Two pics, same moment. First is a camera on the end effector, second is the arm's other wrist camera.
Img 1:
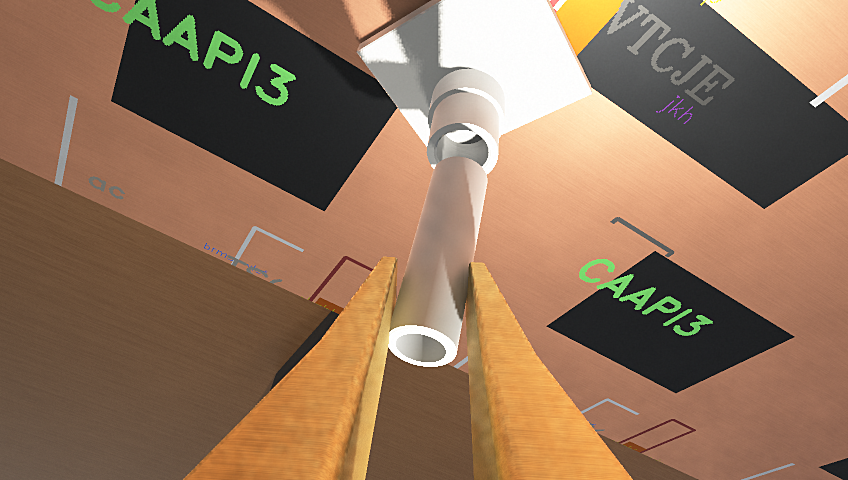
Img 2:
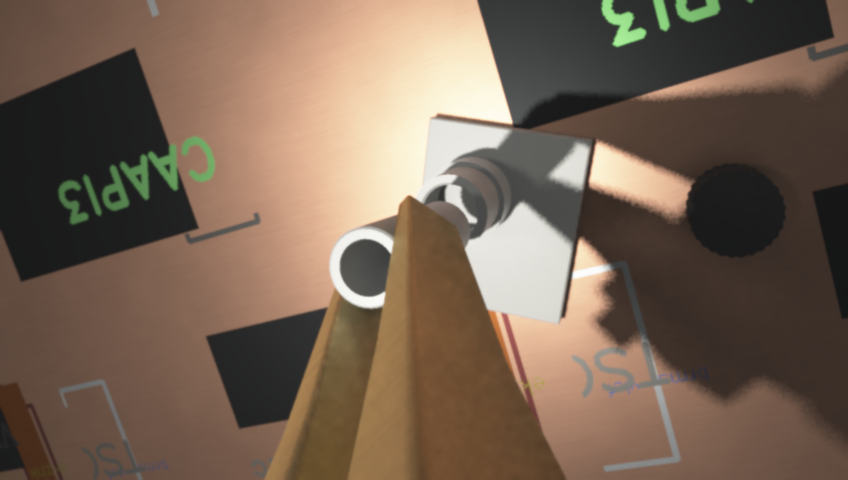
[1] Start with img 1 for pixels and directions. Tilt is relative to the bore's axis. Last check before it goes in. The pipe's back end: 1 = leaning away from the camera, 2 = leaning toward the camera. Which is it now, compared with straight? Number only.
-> 1
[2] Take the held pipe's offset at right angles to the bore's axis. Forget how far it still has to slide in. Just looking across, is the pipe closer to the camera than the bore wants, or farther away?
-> closer
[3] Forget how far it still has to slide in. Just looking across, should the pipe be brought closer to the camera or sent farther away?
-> farther away
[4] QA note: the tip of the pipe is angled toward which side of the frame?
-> Right
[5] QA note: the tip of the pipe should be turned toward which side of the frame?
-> Left
